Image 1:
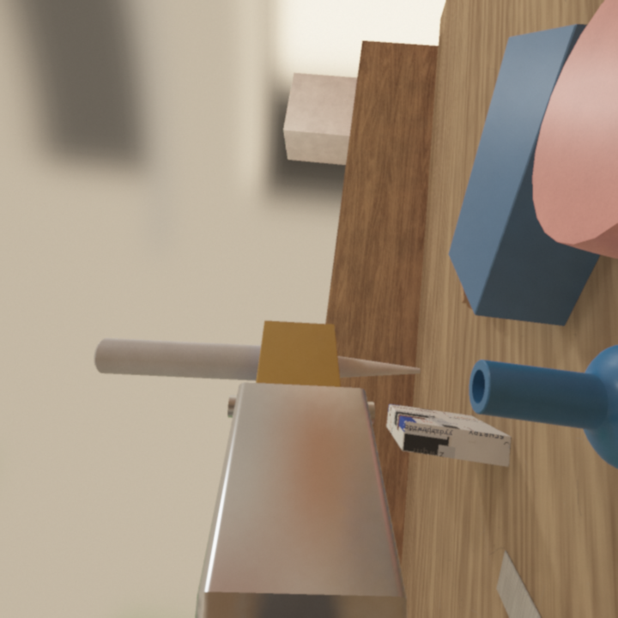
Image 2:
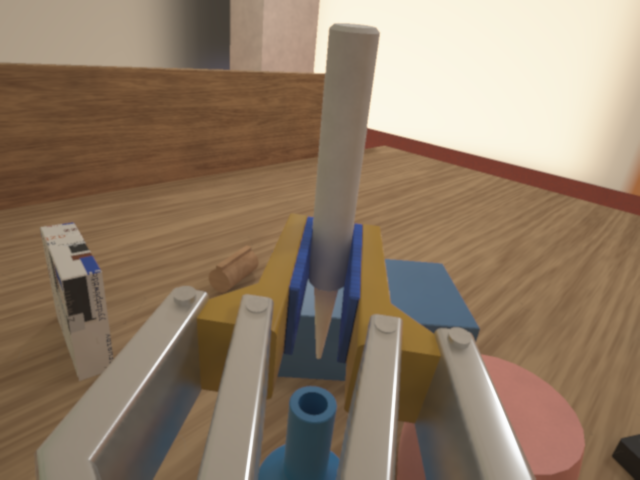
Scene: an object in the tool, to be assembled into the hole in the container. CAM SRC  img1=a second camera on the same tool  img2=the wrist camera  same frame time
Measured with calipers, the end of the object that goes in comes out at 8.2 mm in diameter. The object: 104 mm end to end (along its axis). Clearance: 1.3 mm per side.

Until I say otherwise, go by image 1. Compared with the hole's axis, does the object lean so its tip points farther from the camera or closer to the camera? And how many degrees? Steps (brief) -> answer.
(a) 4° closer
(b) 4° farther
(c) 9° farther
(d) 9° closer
If it were straight, the object would be seen about 77° from end-on
It's seen about 73° from end-on
Its tail end leans 77 - 73 = 4° closer to the camera, so its tip points farther from the camera
Answer: b
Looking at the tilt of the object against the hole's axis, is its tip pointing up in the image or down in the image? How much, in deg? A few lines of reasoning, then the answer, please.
Tip at (419, 370)
50 mm back along its center line: (267, 363)
If it were straight, that would be at (269, 350)
The difference has a component of 12.8 px down in the image
At about 3.04 px/mm, that's 12.8 / 3.04 = 4.2 mm
Its tail end leans asin(4.2 / 50) = 5° that way, so its tip points up in the image
Answer: up, 5°
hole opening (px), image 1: (478, 386)
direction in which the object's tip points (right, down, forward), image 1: [1.00, 0.05, 0.01]
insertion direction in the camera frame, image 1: [0.99, 0.12, -0.08]
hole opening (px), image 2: (313, 403)
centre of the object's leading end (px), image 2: (318, 356)
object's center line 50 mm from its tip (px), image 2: (332, 233)
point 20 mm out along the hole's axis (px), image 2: (318, 359)
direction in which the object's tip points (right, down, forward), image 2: [-0.08, 0.86, 0.51]
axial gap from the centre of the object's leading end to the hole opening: 18.1 mm
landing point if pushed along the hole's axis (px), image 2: (313, 396)
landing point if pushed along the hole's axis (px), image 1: (476, 378)
